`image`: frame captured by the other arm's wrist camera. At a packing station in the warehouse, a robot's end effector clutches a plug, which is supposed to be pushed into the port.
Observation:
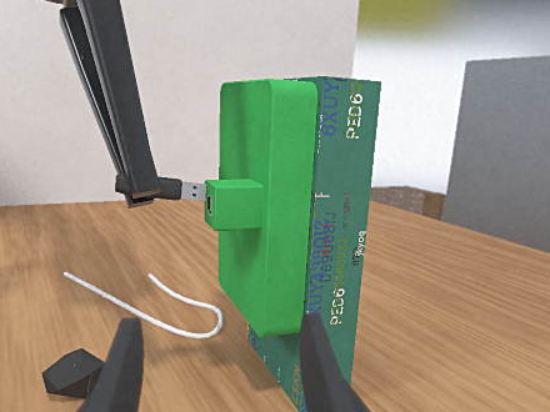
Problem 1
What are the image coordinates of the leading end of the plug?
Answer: (204, 192)
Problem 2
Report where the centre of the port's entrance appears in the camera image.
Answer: (209, 204)
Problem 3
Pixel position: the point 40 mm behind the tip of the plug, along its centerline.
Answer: (117, 183)
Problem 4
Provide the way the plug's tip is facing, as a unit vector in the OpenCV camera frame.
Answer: [0.91, 0.05, 0.41]
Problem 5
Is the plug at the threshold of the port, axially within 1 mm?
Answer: Yes
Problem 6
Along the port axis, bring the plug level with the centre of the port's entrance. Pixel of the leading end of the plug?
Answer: (206, 192)
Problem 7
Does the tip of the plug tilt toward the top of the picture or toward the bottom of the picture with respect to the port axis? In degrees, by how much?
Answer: Down, 7°
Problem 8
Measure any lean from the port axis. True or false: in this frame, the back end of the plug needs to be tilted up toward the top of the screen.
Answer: False
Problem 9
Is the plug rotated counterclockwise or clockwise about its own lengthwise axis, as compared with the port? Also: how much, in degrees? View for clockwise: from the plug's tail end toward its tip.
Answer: Unclear from this view: somewhere between 2° counterclockwise and 37° counterclockwise. A closer look or another angle would help.
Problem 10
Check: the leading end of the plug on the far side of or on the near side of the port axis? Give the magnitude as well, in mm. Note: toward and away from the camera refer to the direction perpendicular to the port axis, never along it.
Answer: Can't tell exactly from this view: somewhere between 4.0 mm to the far side and 15.0 mm to the far side. A closer look or another angle would help.
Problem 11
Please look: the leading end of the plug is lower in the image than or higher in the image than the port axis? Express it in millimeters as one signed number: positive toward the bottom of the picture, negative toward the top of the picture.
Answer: -6.0
